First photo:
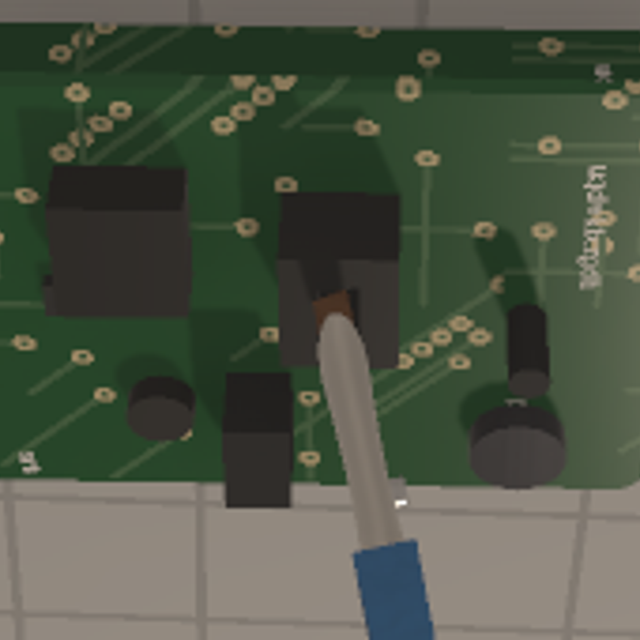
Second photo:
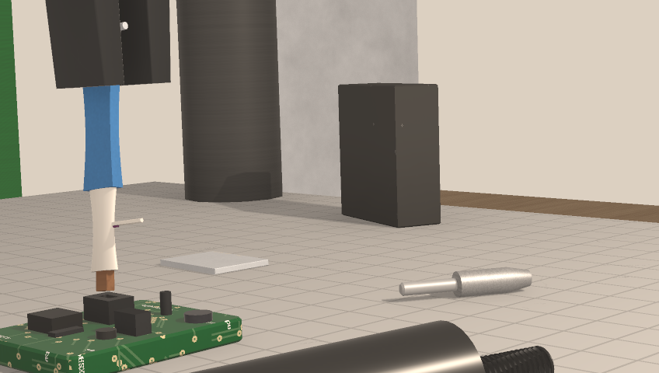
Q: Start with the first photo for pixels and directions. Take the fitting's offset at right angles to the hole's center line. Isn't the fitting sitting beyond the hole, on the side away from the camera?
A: No
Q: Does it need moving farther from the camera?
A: Yes.
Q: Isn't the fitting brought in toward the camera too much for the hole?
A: Yes
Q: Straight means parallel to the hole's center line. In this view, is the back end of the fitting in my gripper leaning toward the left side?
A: No
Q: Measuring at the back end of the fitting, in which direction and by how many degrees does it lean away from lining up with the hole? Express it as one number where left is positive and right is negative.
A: -9°
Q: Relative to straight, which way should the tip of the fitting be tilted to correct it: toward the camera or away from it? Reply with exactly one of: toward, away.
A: toward
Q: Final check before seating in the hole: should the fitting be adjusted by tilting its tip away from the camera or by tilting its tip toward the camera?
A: It should be adjusted by tilting its tip 10° toward the camera.
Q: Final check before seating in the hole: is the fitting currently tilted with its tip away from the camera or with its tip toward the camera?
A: It is tilted with its tip 10° away from the camera.
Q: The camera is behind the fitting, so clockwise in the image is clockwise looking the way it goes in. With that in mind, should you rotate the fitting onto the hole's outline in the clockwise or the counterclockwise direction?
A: Rotate it in the clockwise direction.
